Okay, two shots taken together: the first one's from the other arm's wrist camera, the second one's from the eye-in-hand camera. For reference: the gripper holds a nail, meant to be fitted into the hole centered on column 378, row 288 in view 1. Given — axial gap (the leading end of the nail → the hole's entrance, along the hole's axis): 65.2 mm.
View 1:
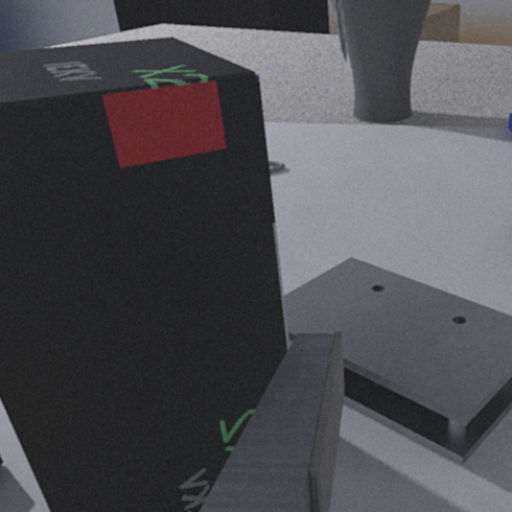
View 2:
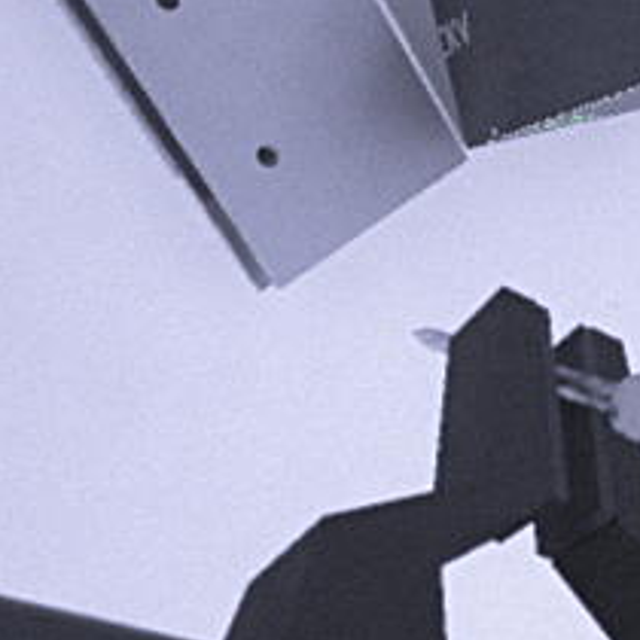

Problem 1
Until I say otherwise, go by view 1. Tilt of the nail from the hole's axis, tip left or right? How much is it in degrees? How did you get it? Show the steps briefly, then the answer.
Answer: Tip at [345, 61]
10 mm back along its center line: [341, 26]
If it were straight, that would be at [344, 26]
The difference has a component of 3.5 px left
At about 3.26 px/mm, that's 3.5 / 3.26 = 1.1 mm
Its tail end leans asin(1.1 / 10) = 6° that way, so its tip points right
Answer: Right, 6 deg
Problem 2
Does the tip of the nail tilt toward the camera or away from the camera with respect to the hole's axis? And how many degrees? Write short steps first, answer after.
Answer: If it were straight, the nail would be seen about 80° from end-on
It's seen about 87° from end-on
Its tail end leans 87 - 80 = 7° away from the camera, so its tip points toward the camera
Answer: Toward, 7 deg
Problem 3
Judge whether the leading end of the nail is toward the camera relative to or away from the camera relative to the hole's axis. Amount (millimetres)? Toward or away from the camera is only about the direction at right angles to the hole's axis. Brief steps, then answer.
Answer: View 1: tip at [345, 61], hole at [378, 288]
View 2: tip at [413, 332], hole at [268, 155]
Let g be the gap along the axis, d the offset away from view 1's camera, and s the offset to the right in view 1
s ≈ -8.1 mm
In view 1 it looks 71.7 mm out along the axis: 0.86 g + 0.51 d + 0.01 s = 71.7
In view 2 it looks 3.4 mm out along the axis: 0.32 g - 0.72 d - 0.62 s = 3.4
Solving: g = 65.0 mm, d = 31.1 mm
Answer: Away, 31.1 mm
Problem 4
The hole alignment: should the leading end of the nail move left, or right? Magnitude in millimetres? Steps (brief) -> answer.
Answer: Tip at [345, 61], hole at [378, 288]
Gap along the axis ≈ 65.2 mm
Pushed straight in, it lands at [353, 246]
Its miss has a component of 23.3 px left
Scale that way ≈ 2.86 px/mm
Offset = 23.3 / 2.86 = 8.1 mm
Answer: Right, 8.1 mm
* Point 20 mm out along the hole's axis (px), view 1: [377, 233]
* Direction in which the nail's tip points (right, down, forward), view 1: [0.11, 0.90, 0.42]
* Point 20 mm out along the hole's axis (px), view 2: [301, 135]
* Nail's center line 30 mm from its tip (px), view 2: [567, 382]
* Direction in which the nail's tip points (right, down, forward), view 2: [-0.48, -0.16, 0.86]
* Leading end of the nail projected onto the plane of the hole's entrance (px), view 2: [266, 330]
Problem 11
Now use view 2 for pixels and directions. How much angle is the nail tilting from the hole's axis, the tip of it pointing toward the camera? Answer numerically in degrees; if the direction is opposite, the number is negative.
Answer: 1
